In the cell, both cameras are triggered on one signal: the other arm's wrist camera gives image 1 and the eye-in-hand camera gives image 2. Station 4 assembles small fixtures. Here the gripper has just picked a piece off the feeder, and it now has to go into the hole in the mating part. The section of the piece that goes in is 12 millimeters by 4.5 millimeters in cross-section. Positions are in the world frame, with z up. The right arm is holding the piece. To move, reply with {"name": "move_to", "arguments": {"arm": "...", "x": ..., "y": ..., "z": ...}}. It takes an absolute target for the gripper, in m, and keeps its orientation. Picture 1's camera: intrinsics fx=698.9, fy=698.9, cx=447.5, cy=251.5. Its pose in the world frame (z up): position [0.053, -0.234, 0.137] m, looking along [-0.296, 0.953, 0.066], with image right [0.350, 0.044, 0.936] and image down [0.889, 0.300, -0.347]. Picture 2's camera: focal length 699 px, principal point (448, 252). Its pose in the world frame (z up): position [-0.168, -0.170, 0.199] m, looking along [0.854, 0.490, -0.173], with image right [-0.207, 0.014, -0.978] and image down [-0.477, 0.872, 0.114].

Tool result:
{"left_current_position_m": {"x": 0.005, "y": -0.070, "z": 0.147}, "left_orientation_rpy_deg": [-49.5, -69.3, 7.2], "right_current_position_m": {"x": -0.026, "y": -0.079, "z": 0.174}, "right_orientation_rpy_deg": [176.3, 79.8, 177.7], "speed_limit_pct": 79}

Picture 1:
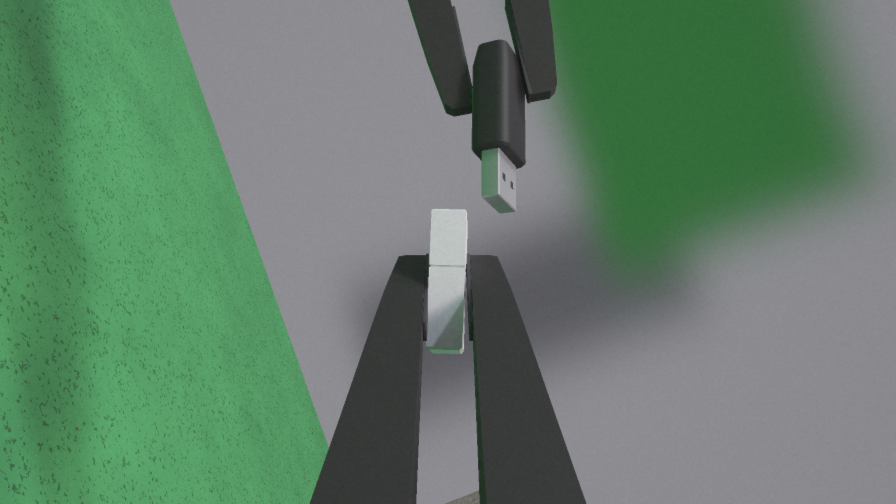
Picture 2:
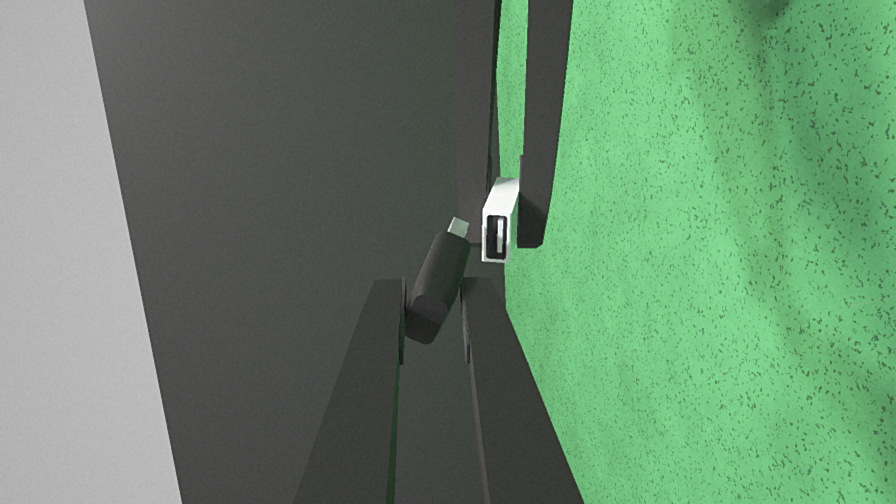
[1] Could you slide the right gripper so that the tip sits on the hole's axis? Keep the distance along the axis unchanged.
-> {"name": "move_to", "arguments": {"arm": "right", "x": -0.031, "y": -0.079, "z": 0.163}}
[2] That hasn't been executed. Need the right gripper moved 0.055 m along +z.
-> {"name": "move_to", "arguments": {"arm": "right", "x": -0.026, "y": -0.079, "z": 0.229}}
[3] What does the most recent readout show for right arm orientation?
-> [176.3, 79.8, 177.7]
